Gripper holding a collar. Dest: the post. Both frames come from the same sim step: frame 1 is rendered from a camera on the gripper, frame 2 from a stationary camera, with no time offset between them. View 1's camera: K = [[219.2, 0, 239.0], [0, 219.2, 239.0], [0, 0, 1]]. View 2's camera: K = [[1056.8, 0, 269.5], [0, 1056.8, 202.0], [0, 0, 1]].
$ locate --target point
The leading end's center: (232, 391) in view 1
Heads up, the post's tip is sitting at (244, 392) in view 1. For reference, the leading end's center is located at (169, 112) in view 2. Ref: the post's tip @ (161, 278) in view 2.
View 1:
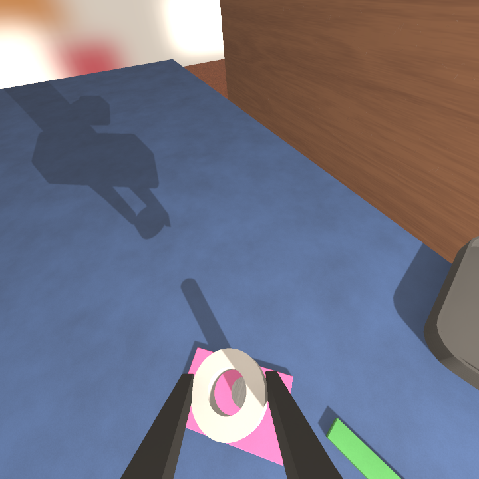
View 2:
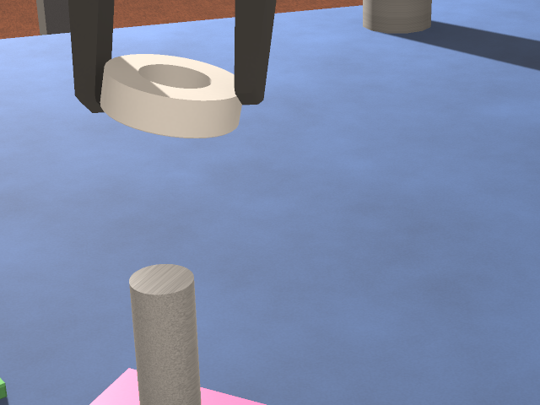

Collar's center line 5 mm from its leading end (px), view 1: (229, 391)
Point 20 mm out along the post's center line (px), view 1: (243, 388)
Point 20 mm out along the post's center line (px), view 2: (156, 206)
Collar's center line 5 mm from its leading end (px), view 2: (172, 92)
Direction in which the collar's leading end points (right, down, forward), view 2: [-0.17, 0.91, 0.39]
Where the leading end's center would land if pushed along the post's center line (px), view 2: (180, 274)
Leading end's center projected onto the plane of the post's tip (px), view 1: (237, 398)
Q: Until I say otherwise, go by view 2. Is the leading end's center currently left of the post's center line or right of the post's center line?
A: Right
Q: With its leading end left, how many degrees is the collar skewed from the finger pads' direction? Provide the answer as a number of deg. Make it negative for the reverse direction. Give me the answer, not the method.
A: 16
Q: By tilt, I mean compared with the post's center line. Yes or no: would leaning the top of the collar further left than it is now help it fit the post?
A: yes
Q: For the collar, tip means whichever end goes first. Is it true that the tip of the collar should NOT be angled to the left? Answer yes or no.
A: yes
